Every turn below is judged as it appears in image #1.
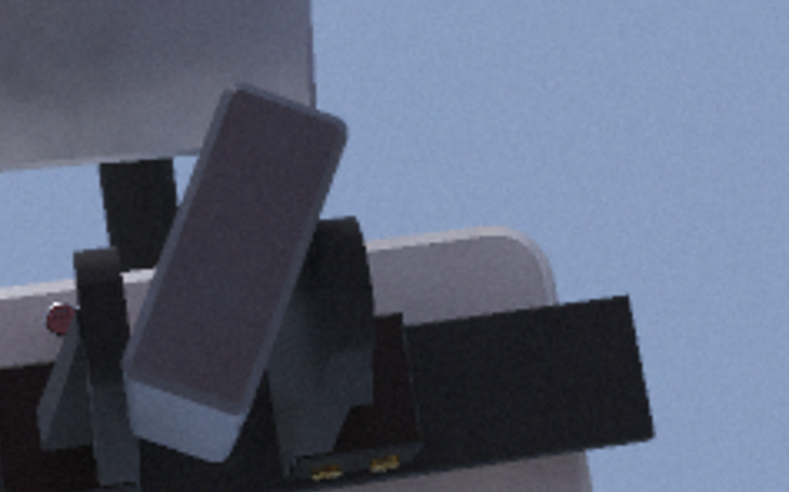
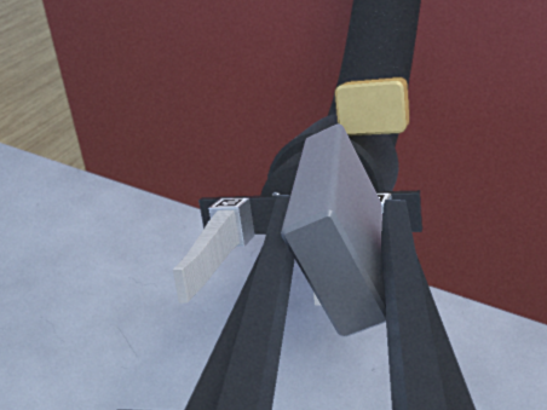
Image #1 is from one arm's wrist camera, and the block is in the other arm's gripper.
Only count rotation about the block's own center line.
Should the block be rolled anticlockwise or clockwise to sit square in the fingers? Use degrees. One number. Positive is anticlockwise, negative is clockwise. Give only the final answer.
+28
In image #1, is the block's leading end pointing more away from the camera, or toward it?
Toward
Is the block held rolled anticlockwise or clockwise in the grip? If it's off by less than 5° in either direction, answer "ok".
Clockwise
